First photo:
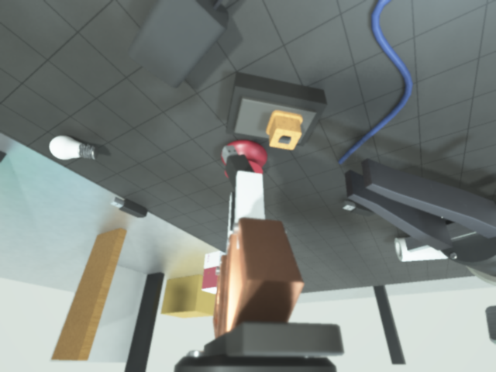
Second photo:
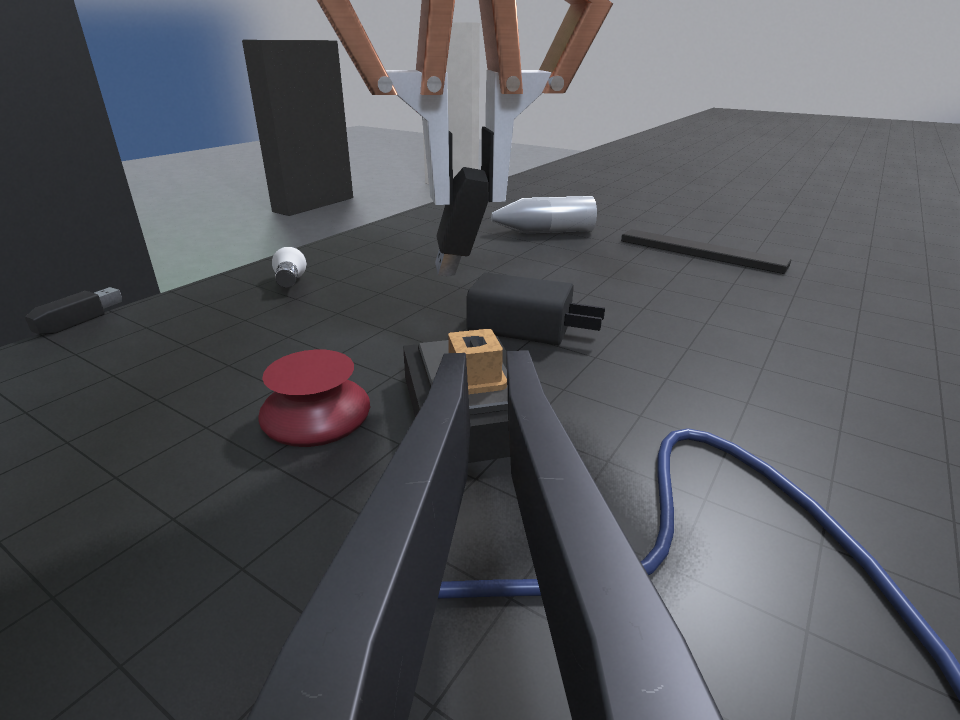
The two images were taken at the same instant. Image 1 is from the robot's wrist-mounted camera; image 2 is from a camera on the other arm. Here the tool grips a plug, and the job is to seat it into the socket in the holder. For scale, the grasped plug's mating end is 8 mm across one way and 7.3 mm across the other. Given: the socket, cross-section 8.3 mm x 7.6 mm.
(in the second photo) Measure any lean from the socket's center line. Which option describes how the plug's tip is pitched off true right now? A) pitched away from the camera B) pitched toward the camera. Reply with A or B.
A
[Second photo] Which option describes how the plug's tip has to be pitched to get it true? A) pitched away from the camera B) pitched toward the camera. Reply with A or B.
B
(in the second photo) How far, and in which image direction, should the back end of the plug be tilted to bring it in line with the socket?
15° to the left
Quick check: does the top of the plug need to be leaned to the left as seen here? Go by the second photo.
Yes.
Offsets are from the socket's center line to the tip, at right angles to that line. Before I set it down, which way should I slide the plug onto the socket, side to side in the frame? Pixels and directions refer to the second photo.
Right
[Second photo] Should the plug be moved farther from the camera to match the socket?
No
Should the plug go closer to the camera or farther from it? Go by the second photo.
Closer
